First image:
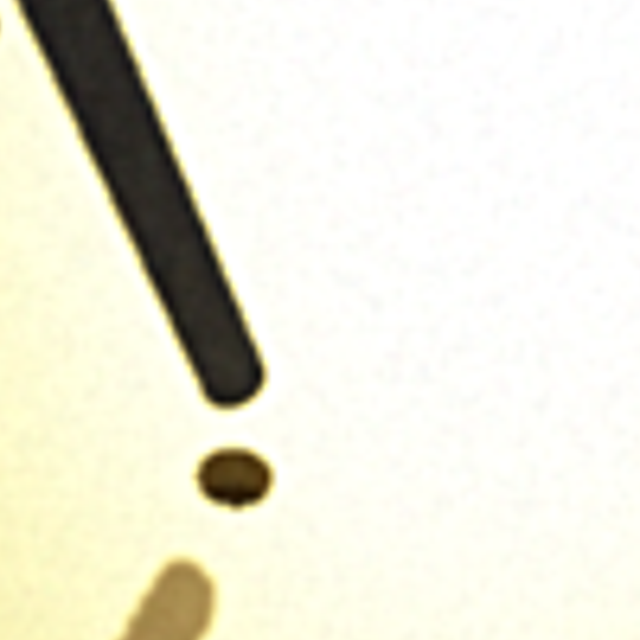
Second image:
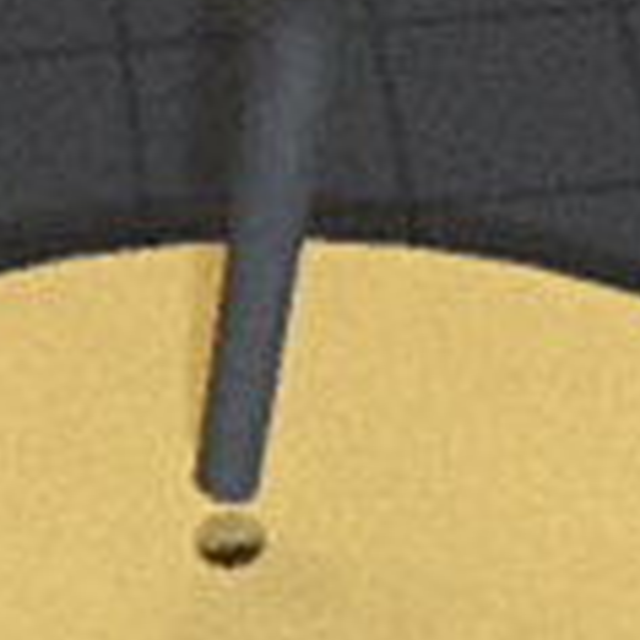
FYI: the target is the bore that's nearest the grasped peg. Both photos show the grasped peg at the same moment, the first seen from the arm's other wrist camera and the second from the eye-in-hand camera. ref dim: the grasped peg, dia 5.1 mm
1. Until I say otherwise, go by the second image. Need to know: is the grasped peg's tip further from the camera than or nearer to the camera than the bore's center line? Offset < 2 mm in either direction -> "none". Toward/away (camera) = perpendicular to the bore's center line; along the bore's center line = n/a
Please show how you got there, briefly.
The second image: tip at (225, 487), bore at (230, 539)
The first image: tip at (236, 385), bore at (234, 477)
Let g be the gap along the axis, d the offset away from the second image's camera, and s the offset to the right in the second image
s ≈ 0.5 mm
In the second image it looks 3.8 mm out along the axis: 0.66 g + 0.75 d = 3.8
In the first image it looks 6.0 mm out along the axis: 0.66 g - 0.73 d + 0.14 s = 6.0
Solving: g = 7.4 mm, d = -1.4 mm
Answer: none
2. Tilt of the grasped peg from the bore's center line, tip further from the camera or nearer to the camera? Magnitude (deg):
nearer, 8 deg
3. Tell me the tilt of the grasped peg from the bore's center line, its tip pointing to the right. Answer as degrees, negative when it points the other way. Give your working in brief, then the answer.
Tip at (225, 487)
30 mm back along its center line: (286, 109)
If it were straight, that would be at (149, 151)
The difference has a component of 145.2 px to the right
At about 15.64 px/mm, that's 145.2 / 15.64 = 9.3 mm
Its top leans asin(9.3 / 30) = 18° that way, so its tip points to the left
Answer: -18
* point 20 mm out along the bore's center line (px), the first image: (247, 254)
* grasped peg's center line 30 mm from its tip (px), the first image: (78, 31)
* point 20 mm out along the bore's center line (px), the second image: (187, 351)
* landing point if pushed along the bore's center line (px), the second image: (239, 551)
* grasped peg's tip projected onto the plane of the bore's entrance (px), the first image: (232, 461)
